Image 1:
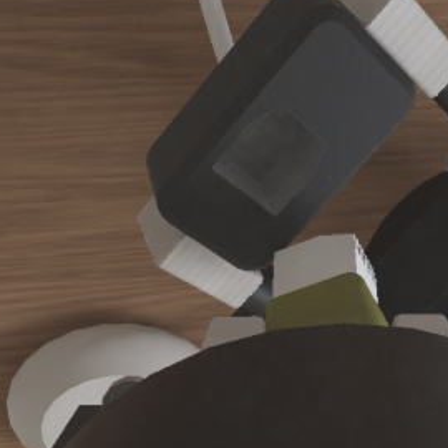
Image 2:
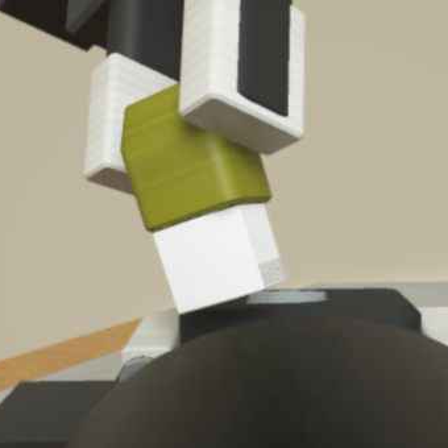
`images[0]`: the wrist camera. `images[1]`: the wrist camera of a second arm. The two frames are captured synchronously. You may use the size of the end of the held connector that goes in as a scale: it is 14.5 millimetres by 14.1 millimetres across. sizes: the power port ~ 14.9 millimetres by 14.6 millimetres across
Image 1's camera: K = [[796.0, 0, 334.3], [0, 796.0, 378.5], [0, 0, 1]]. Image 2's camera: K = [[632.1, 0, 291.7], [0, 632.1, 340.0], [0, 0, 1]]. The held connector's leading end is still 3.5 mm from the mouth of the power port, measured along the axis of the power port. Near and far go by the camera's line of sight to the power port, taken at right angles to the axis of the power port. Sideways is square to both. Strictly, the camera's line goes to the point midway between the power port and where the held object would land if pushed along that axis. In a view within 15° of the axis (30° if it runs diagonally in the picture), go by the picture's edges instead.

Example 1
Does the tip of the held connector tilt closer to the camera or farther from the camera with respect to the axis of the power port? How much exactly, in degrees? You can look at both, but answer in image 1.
0.1° closer

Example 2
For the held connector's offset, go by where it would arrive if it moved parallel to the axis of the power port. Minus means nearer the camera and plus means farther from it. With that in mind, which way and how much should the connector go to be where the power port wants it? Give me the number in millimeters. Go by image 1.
-21.7 mm

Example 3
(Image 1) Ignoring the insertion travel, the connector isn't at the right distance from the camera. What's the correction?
Bring it closer to the camera.

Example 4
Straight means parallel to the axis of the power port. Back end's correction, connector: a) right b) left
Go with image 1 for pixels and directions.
a

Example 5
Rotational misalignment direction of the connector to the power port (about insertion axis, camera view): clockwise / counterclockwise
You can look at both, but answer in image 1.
clockwise
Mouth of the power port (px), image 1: (274, 159)
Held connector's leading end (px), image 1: (327, 266)
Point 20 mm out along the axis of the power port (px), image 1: (305, 216)
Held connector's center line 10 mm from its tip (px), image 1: (328, 303)
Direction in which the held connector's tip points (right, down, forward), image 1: [-0.02, -0.73, 0.68]
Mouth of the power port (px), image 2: (287, 296)
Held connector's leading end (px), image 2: (237, 296)
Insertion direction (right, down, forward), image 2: [0.01, 0.97, 0.23]
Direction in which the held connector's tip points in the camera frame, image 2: [0.29, 0.95, 0.13]
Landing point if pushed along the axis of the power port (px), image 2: (237, 317)
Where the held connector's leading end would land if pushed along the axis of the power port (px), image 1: (322, 256)

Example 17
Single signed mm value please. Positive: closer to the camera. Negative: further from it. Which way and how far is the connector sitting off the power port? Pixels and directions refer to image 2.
19.7
